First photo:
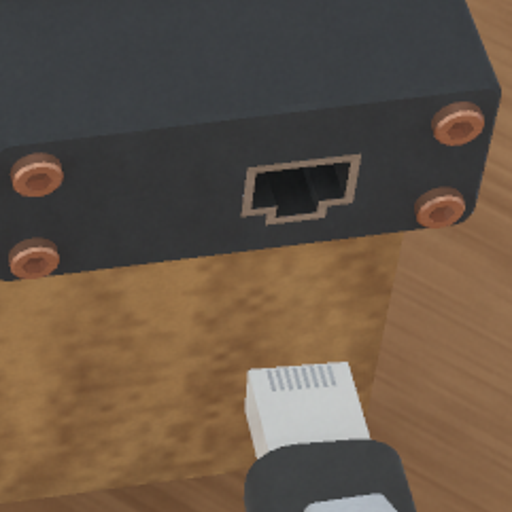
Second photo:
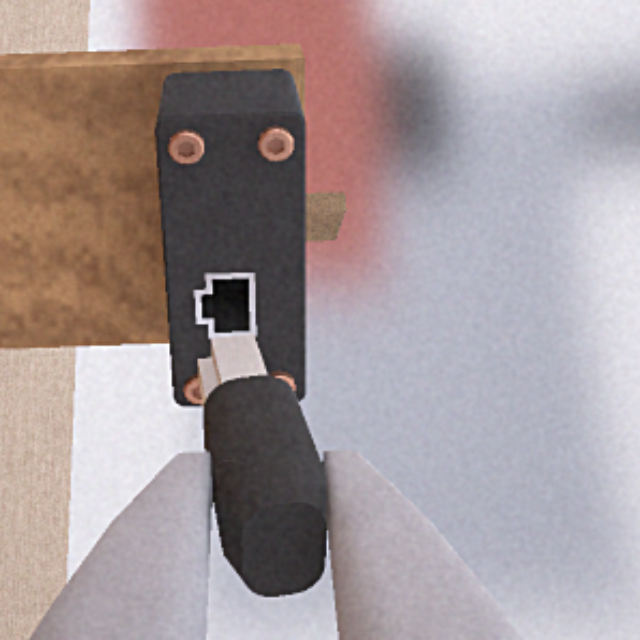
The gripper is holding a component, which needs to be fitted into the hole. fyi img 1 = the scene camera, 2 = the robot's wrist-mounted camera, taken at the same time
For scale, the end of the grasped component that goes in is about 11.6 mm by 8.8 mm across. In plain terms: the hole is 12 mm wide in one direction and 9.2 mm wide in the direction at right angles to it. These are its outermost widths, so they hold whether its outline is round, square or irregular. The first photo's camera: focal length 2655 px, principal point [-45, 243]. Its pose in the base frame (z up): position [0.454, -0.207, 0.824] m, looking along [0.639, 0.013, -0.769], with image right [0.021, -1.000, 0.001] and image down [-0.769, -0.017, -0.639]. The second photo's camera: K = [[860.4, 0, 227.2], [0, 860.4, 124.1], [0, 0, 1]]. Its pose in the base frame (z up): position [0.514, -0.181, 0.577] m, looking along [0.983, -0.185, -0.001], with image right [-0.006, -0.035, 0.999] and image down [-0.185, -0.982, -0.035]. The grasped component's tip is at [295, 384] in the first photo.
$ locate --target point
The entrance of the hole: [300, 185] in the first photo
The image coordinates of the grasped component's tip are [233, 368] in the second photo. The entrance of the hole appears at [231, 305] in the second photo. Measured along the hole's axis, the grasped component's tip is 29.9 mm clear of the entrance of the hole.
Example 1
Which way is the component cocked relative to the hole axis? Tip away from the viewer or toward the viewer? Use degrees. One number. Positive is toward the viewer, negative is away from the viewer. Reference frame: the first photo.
-9
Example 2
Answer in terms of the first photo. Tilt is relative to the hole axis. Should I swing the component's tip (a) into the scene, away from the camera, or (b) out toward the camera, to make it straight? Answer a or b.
b
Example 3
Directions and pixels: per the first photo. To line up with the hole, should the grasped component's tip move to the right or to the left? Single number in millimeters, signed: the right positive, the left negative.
7.7
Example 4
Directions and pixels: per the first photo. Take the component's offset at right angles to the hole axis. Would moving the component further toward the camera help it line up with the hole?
No
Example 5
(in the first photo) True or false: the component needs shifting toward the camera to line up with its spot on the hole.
False
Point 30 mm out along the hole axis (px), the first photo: [363, 376]
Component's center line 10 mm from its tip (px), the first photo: [312, 446]
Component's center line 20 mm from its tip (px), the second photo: [256, 452]
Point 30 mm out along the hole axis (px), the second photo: [234, 411]
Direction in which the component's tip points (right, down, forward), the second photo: [-0.15, -0.29, 0.94]
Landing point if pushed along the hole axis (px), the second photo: [230, 268]
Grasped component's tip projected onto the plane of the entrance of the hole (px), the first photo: [236, 192]
